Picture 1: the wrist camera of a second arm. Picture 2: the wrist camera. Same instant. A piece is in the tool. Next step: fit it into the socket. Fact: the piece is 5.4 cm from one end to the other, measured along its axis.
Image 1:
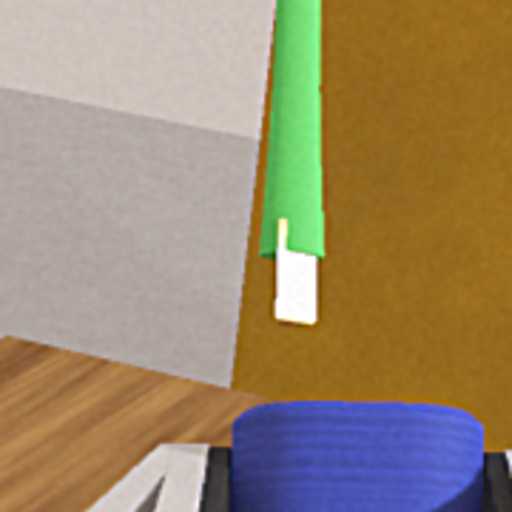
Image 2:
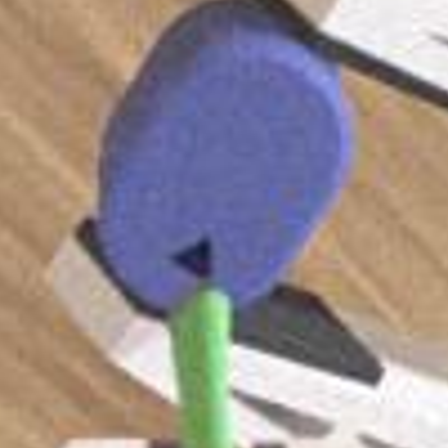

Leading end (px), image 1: (289, 323)
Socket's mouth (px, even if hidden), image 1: (287, 412)
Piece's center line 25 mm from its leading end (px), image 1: (296, 61)
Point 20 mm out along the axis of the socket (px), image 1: (293, 197)
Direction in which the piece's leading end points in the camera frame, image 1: [-0.01, 0.98, -0.22]
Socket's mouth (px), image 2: (195, 260)
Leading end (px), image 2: (197, 297)
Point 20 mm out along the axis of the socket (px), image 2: (200, 355)
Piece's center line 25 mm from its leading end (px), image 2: (206, 429)
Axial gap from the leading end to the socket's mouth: 8.2 mm
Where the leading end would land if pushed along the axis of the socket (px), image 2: (194, 260)
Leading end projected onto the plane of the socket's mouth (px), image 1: (287, 412)
